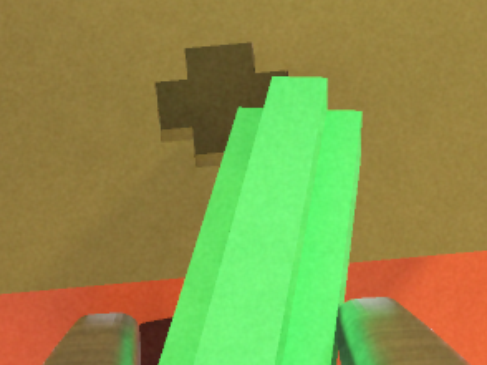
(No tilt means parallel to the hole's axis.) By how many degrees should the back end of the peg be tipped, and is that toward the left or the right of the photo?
11°, toward the right.

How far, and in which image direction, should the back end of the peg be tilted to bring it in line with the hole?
11° to the right

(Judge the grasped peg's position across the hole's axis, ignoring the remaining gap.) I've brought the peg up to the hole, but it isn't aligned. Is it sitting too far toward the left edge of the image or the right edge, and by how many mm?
The right edge, 8.3 mm

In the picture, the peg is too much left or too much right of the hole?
Too much right

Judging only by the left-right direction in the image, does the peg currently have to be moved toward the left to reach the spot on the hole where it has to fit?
Yes

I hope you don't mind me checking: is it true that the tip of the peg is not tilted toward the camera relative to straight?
Yes

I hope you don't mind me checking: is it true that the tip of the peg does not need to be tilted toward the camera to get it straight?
No

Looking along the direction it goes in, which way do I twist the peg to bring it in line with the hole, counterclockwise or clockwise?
Twist it 2° counterclockwise.

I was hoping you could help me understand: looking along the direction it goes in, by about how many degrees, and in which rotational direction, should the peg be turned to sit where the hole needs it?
2° counterclockwise
